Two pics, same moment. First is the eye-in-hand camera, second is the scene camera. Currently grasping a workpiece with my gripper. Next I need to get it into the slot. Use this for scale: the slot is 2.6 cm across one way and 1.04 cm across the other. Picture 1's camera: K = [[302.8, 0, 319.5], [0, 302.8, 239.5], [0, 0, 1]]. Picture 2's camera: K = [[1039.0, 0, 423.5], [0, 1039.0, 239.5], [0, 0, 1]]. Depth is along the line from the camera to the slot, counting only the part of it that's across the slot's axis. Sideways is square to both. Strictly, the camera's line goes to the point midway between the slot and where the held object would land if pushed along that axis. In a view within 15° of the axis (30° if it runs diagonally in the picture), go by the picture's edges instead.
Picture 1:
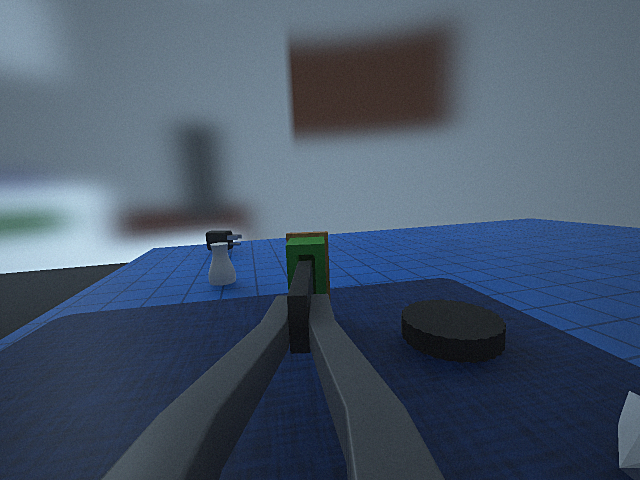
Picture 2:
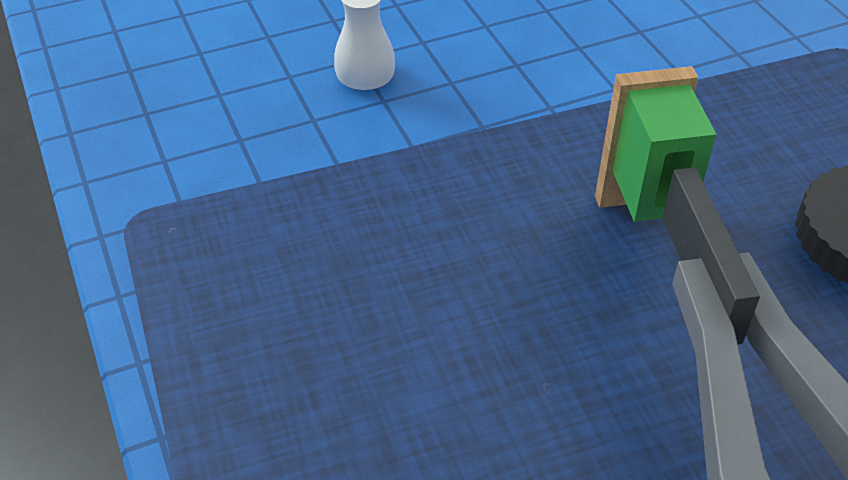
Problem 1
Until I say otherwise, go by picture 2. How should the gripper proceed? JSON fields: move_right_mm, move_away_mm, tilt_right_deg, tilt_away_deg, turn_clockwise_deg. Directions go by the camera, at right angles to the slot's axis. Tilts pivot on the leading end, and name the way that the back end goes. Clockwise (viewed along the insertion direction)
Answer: {"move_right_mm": 0.5, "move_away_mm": -0.7, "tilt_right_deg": 0, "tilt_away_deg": 0, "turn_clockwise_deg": 0}

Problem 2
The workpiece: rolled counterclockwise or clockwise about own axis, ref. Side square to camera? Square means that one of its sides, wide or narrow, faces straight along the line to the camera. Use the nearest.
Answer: Clockwise

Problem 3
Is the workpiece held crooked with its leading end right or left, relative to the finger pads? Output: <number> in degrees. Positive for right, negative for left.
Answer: 0
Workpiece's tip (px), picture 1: (305, 281)
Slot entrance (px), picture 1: (306, 276)
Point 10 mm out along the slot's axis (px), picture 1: (305, 281)
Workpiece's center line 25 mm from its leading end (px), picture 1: (303, 296)
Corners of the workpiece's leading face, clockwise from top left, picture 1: (297, 261), (311, 260), (313, 300), (300, 301)
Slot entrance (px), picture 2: (673, 179)
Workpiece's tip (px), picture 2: (678, 193)
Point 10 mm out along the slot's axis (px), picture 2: (683, 200)
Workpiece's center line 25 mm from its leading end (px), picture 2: (703, 247)
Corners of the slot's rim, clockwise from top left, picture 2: (665, 153), (695, 149), (681, 204), (653, 208)
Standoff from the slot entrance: 5.9 mm
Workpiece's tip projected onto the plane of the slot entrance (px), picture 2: (673, 181)
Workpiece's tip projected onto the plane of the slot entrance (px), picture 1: (306, 278)
